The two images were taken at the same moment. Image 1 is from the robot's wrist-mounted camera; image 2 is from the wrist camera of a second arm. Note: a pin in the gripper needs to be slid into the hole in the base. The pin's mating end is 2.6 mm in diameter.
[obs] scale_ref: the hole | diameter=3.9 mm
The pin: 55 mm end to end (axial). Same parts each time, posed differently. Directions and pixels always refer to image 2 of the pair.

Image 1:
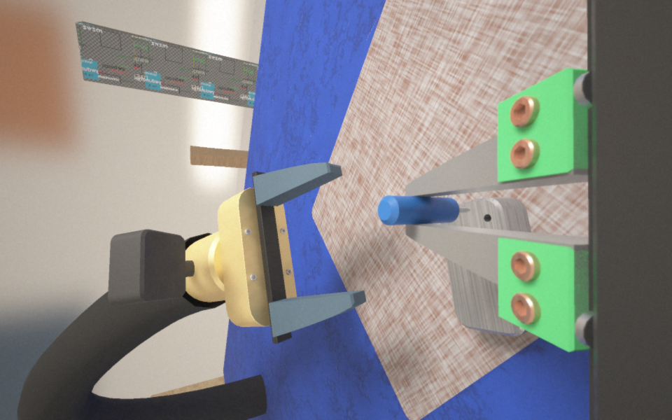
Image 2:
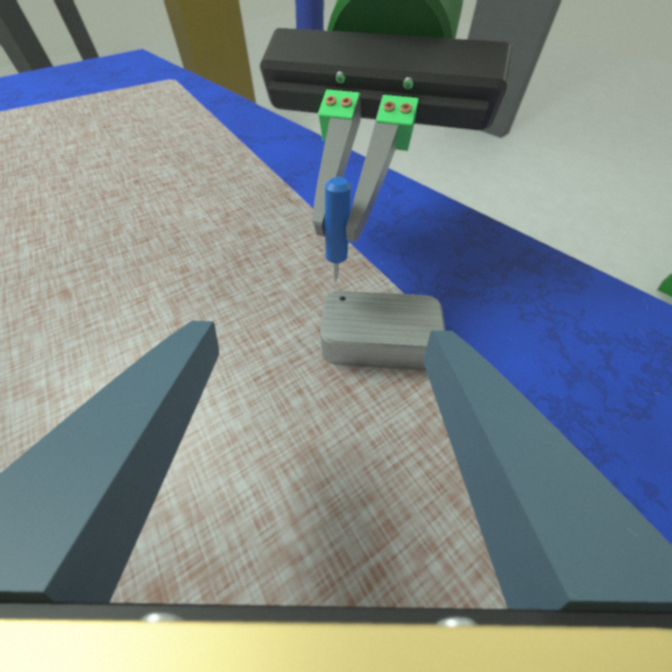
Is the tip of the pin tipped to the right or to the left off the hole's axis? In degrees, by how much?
left, 1 deg

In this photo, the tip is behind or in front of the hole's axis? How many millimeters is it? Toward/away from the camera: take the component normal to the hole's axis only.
behind, 1 mm

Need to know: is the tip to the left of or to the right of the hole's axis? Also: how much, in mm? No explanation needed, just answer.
left, 4 mm
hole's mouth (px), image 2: (342, 298)
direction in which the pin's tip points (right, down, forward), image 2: [-0.01, 0.65, 0.76]

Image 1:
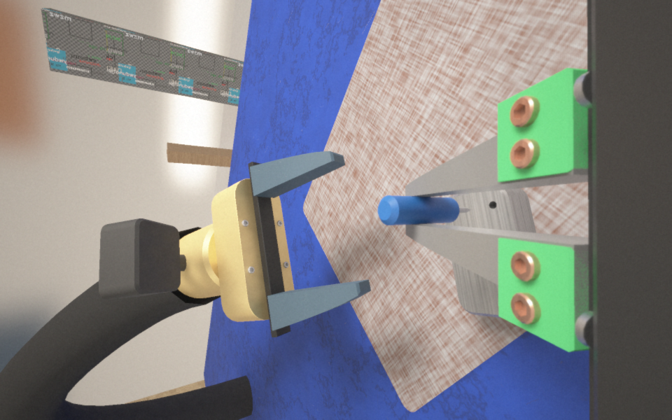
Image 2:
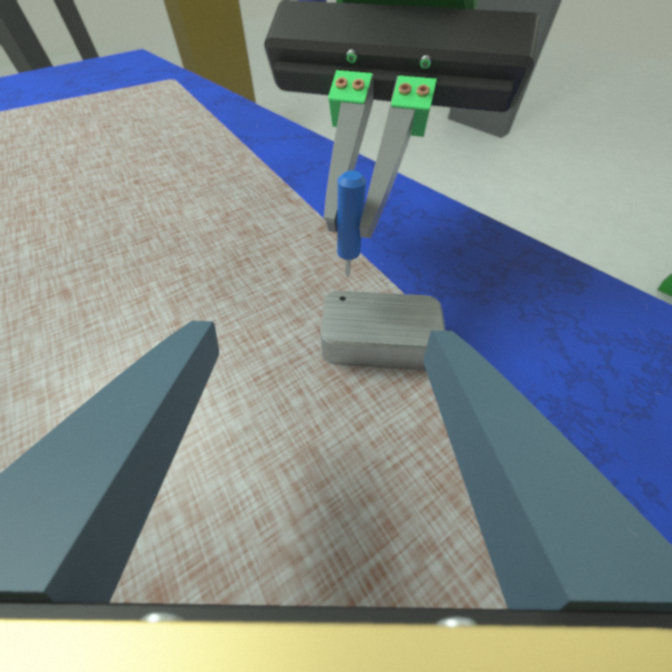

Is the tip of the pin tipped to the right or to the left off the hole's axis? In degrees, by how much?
0 deg

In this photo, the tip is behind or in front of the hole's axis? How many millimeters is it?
in front, 2 mm

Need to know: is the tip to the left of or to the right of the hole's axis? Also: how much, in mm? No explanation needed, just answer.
right, 2 mm
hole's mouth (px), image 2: (342, 298)
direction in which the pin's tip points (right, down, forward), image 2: [0.00, 0.60, 0.80]

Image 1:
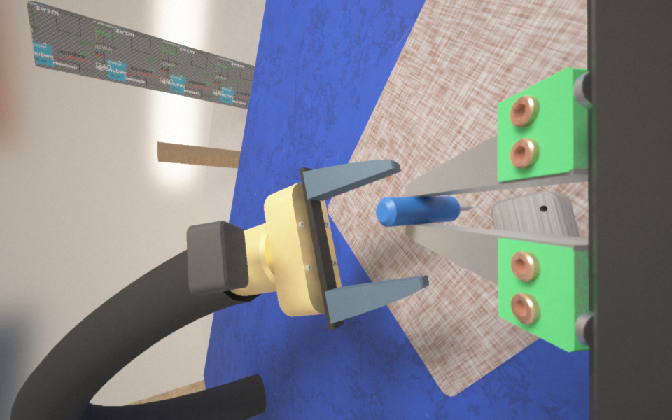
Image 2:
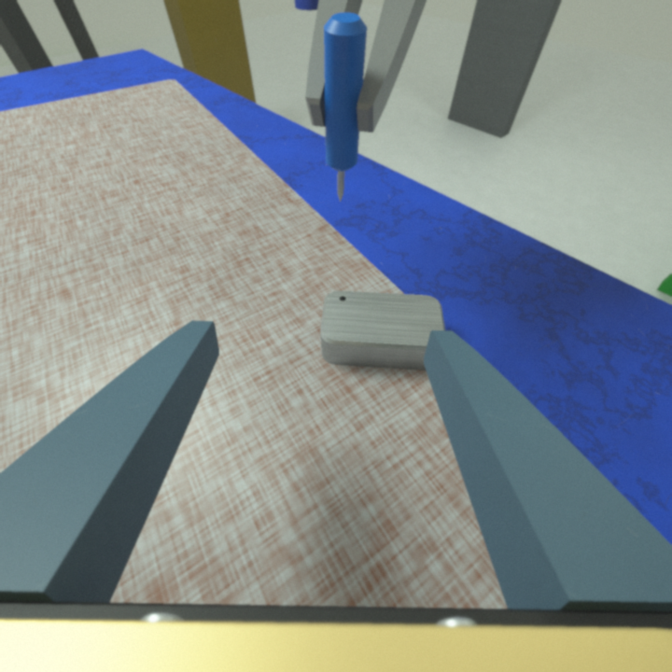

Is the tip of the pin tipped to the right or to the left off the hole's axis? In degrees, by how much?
left, 1 deg

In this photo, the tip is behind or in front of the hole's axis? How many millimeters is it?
in front, 6 mm

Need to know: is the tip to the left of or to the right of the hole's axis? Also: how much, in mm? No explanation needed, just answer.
left, 2 mm
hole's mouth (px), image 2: (342, 298)
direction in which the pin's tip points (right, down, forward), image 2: [-0.01, 0.53, 0.85]

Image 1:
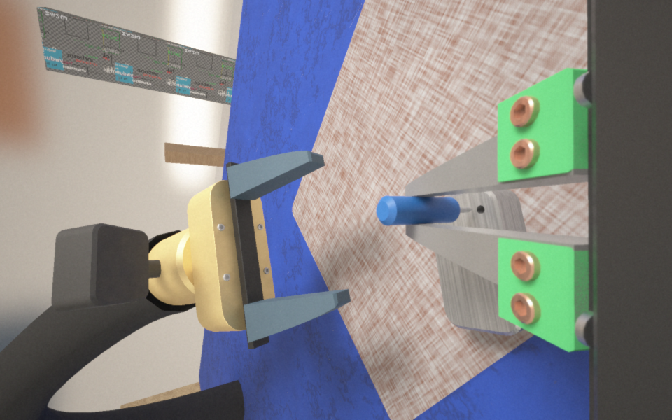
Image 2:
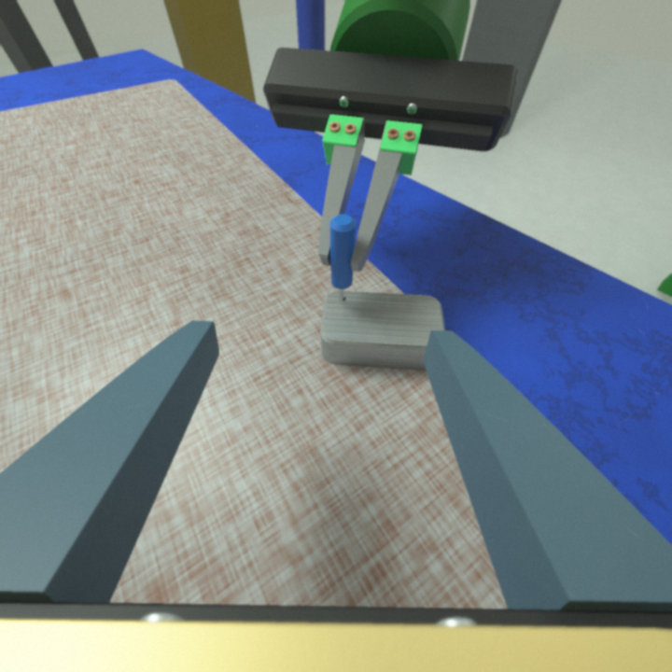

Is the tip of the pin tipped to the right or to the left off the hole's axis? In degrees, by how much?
0 deg

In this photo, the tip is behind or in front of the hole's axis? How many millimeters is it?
in front, 3 mm

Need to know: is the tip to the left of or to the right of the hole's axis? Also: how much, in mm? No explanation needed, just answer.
left, 1 mm
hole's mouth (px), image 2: (342, 298)
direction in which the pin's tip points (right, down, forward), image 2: [0.01, 0.57, 0.82]

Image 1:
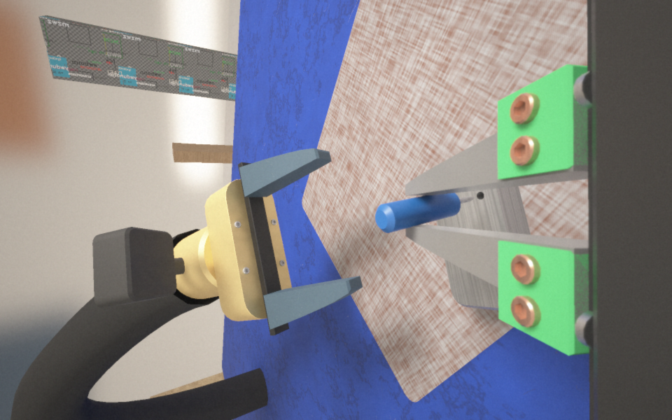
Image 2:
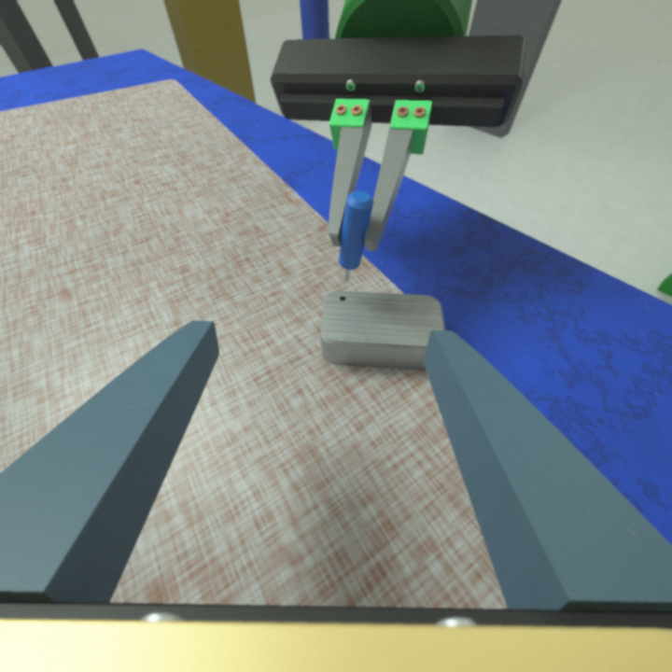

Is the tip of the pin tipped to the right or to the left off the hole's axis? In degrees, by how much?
left, 5 deg

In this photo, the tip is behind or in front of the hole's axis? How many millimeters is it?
behind, 3 mm

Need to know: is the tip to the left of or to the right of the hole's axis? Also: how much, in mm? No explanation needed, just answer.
right, 1 mm
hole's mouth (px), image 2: (342, 298)
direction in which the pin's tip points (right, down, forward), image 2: [-0.08, 0.54, 0.84]

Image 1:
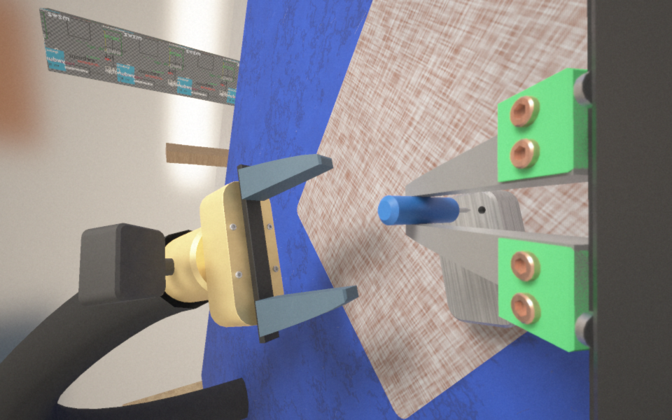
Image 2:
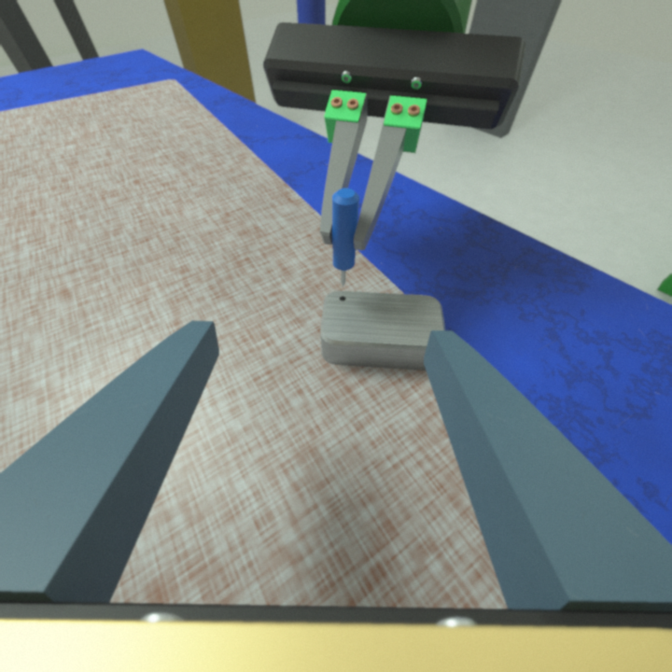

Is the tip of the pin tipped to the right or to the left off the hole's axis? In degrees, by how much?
0 deg

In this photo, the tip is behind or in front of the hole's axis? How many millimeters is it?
0 mm

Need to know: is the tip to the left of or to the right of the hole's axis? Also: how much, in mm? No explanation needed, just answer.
0 mm
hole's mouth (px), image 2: (342, 298)
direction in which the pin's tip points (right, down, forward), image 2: [0.00, 0.60, 0.80]
